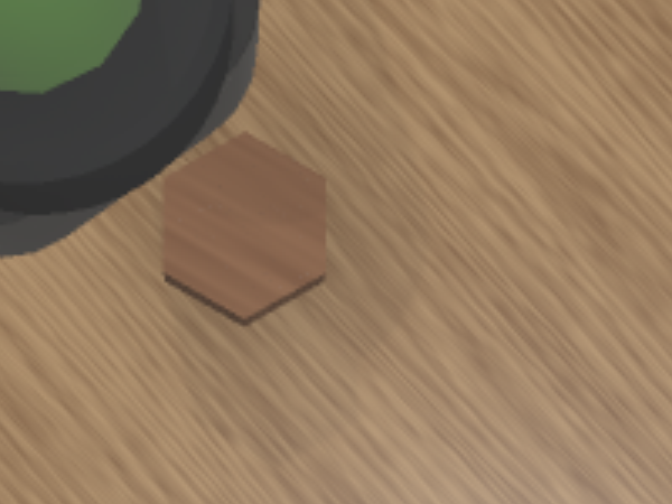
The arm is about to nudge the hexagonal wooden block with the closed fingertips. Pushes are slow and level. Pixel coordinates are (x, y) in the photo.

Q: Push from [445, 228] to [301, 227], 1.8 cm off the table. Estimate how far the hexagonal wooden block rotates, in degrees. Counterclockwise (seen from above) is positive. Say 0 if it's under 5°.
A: 0
